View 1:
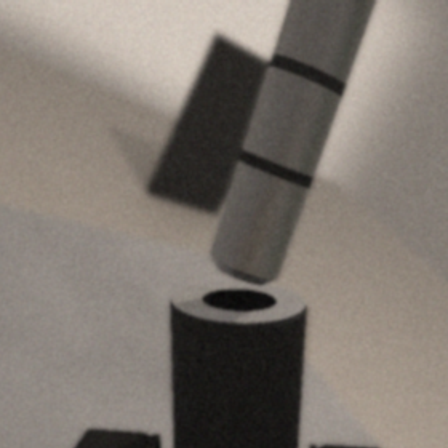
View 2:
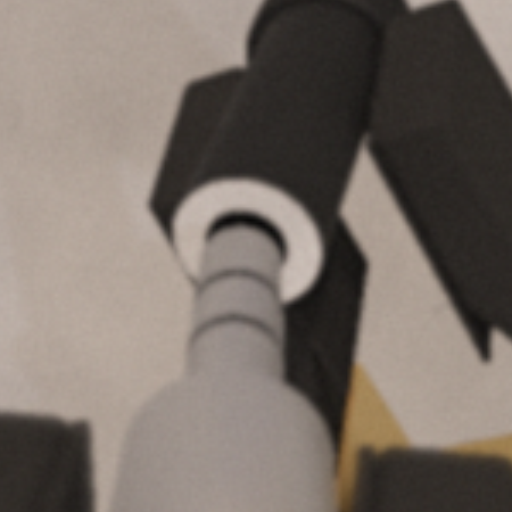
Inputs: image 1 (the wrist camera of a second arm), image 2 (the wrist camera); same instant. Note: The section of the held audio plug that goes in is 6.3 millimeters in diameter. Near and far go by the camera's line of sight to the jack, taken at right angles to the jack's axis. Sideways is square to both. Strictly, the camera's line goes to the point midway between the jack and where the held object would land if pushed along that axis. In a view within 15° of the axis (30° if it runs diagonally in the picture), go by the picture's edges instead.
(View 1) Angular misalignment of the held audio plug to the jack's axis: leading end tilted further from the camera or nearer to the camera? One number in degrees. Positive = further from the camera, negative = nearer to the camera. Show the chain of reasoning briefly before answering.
If it were straight, the held audio plug would be seen about 74° from end-on
It's seen about 79° from end-on
Its tail end leans 79 - 74 = 5° further from the camera, so its leading end points nearer to the camera
Answer: -5
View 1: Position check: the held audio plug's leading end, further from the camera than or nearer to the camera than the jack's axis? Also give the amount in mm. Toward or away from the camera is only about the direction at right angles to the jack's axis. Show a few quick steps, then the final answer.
View 1: leading end at (241, 275), jack at (239, 300)
View 2: leading end at (240, 261), jack at (246, 245)
Let g be the gap along the axis, d the offset away from view 1's camera, and s the offset to the right in view 1
s ≈ 0.1 mm
In view 1 it looks 2.1 mm out along the axis: 0.95 g + 0.31 d = 2.1
In view 2 it looks 0.1 mm across the axis (right is positive): -0.78 d + 0.63 s = 0.1
Solving: g = 2.2 mm, d = 0.0 mm
Answer: 0.0 mm
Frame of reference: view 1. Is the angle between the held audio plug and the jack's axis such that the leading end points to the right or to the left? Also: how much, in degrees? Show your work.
Leading end at (241, 275)
20 mm back along its center line: (320, 37)
If it were straight, that would be at (246, 15)
The difference has a component of 76.4 px to the right
At about 13.08 px/mm, that's 76.4 / 13.08 = 5.8 mm
Its tail end leans asin(5.8 / 20) = 17° that way, so its leading end points to the left
Answer: Left, 17°
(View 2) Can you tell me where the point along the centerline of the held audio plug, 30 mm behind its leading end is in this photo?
(227, 463)
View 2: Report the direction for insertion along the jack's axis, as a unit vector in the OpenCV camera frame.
[0.16, -0.61, 0.78]
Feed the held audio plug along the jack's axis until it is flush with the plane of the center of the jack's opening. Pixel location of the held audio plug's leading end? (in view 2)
(247, 245)
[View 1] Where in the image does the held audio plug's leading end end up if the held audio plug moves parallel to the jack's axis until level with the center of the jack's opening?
(240, 300)
